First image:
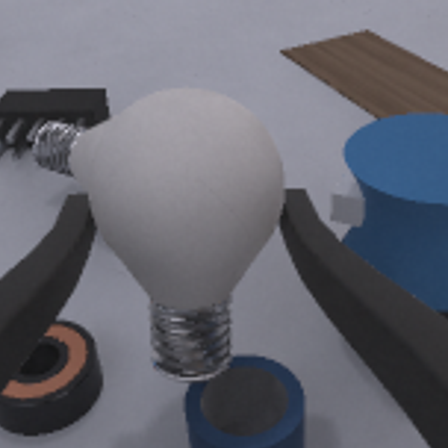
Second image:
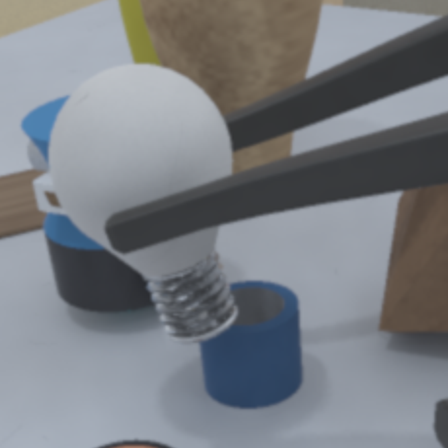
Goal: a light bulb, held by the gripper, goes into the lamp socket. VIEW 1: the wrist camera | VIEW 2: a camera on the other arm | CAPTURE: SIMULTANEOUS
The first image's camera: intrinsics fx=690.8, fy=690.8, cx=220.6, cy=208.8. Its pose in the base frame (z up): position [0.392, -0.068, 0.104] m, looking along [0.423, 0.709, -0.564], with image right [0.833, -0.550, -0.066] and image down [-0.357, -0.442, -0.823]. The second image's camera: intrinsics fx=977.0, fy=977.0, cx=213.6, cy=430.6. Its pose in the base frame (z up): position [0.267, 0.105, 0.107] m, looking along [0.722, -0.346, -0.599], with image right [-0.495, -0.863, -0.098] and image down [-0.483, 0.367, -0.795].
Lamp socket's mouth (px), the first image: (244, 399)
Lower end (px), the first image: (191, 361)
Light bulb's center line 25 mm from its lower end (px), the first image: (188, 252)
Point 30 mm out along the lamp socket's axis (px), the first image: (236, 284)
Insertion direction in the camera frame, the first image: [0.07, 0.82, 0.56]
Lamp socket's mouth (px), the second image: (246, 305)
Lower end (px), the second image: (203, 324)
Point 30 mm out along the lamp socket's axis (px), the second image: (235, 182)
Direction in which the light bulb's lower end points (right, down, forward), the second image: [0.32, 0.80, 0.51]
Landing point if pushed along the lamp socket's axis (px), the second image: (204, 332)
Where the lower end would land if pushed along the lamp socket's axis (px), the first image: (192, 367)
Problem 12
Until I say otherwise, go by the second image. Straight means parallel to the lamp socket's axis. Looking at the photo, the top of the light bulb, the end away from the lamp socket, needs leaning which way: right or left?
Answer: right
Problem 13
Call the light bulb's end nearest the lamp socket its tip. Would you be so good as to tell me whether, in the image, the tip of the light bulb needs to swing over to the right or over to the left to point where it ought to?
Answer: It needs to swing 13° over to the left.
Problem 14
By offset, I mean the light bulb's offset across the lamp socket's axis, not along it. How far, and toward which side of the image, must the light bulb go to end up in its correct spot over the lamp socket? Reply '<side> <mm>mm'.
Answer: right 10mm
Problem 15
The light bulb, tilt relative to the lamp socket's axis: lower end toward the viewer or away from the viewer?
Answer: Toward
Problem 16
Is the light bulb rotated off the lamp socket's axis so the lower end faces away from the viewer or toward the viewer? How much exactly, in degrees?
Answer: 5 deg toward
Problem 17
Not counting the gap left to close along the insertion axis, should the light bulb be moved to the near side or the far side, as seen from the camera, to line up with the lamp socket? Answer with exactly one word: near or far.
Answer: far
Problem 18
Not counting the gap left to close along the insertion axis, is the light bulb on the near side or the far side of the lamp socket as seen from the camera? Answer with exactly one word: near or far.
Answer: near
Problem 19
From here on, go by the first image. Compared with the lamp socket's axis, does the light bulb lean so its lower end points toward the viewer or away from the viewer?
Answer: Toward
